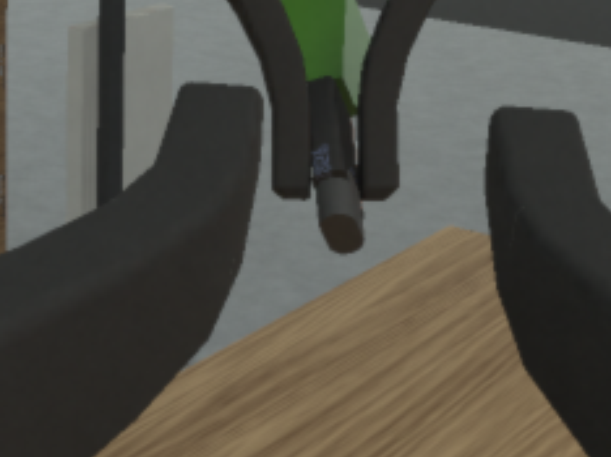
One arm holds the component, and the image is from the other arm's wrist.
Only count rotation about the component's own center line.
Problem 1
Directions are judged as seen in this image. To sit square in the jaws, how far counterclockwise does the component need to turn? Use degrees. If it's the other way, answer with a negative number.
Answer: -21.2
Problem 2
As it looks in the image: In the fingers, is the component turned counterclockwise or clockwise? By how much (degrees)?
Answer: counterclockwise, 21.2°
